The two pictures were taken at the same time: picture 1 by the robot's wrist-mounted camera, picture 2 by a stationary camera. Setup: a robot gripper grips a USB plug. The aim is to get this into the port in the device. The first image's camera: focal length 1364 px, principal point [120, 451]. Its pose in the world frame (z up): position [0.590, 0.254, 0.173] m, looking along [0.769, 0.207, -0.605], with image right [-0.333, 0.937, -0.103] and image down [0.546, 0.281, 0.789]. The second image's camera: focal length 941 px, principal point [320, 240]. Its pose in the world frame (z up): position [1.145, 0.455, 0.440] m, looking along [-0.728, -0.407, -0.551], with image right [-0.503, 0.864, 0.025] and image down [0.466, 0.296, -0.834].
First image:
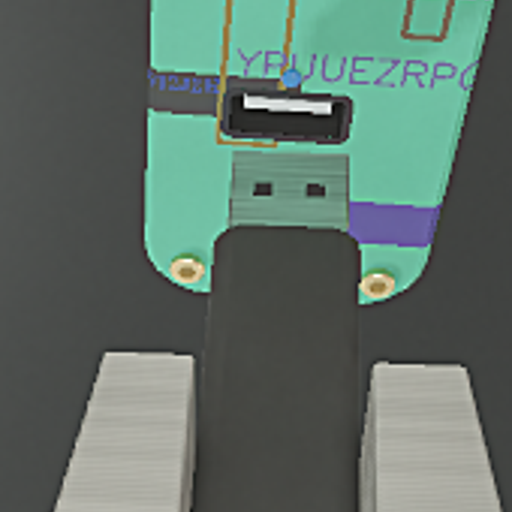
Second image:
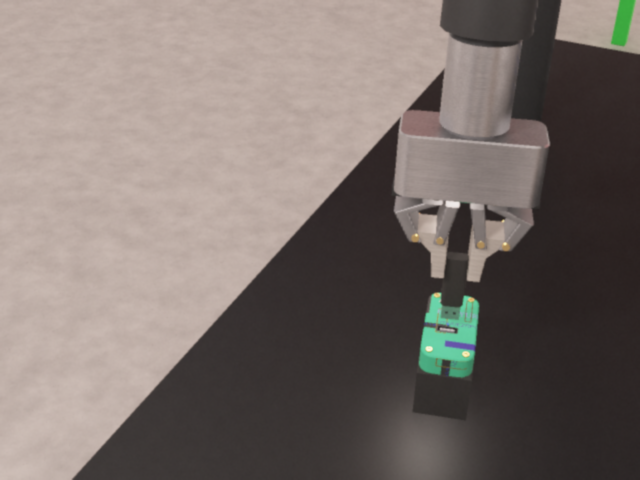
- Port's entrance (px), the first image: [286, 116]
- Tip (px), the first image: [290, 166]
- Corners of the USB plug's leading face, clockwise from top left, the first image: [233, 148], [349, 152], [346, 183], [232, 180]
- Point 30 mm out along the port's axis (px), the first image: [277, 315]
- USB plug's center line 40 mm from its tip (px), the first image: [275, 485]
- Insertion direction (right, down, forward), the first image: [0.10, -0.79, 0.61]
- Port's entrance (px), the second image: [447, 329]
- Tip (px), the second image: [449, 317]
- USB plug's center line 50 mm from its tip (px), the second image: [457, 256]
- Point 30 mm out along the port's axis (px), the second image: [451, 292]
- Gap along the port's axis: 10 mm
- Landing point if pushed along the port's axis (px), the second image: [448, 328]
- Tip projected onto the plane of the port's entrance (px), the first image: [292, 108]
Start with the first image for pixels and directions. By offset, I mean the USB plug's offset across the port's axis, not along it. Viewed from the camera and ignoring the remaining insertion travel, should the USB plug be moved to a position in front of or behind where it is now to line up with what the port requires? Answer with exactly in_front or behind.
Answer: behind
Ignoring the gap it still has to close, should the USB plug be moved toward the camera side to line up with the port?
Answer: No
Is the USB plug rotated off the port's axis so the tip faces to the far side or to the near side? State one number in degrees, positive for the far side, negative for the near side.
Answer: -3.4
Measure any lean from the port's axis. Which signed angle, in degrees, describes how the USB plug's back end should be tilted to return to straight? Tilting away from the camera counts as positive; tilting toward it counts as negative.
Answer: -3.4°
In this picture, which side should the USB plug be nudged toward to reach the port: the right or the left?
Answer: It should be nudged toward the left.
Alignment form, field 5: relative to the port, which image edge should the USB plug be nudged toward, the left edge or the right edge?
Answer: Left edge
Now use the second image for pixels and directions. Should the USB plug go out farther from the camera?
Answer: No
